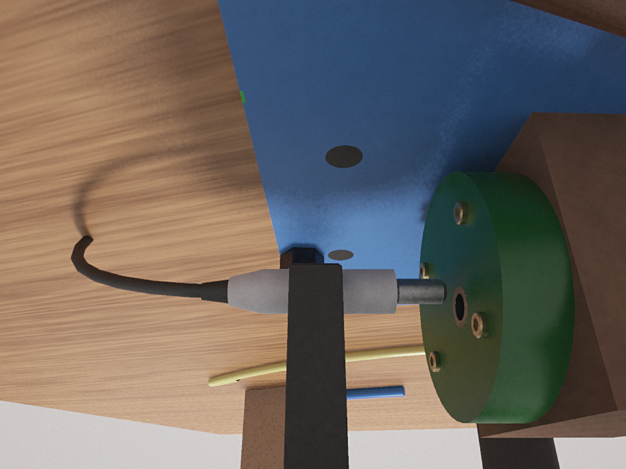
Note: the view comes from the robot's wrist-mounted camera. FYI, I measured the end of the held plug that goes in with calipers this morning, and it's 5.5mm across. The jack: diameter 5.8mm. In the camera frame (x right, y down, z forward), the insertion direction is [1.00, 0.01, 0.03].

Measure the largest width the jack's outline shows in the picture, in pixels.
27

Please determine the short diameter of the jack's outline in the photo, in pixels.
9

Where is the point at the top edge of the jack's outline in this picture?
(459, 293)

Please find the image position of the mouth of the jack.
(459, 306)

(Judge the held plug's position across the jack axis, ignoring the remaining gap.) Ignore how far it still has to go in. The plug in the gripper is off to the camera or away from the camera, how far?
Away from the camera, 1.1 mm.

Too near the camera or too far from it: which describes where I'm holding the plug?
Too far from it.

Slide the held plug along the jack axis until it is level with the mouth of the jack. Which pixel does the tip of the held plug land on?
(457, 291)

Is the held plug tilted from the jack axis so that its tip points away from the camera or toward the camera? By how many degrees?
1.7° toward

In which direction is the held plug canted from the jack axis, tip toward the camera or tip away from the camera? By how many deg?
1.7° toward

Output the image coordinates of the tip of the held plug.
(444, 291)

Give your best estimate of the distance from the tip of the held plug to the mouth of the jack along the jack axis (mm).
2.9

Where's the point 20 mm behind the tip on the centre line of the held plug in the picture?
(351, 291)

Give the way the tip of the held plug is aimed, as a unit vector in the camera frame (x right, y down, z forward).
[1.00, 0.00, 0.00]

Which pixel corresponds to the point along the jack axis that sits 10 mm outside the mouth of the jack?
(413, 306)

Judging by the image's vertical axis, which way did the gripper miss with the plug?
Up
